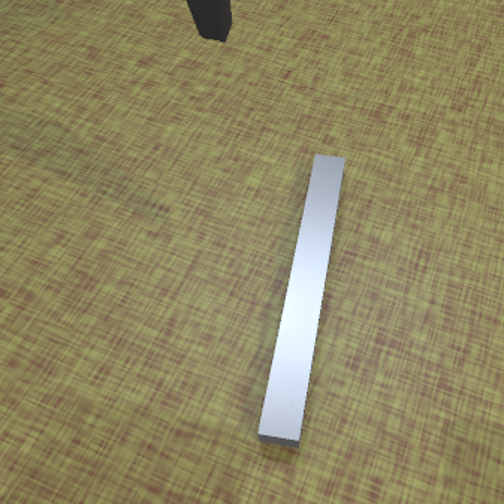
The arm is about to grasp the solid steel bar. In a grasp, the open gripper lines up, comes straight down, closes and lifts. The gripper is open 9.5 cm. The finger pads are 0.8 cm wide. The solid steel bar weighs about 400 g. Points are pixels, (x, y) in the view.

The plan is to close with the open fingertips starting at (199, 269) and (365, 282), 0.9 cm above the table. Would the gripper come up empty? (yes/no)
no
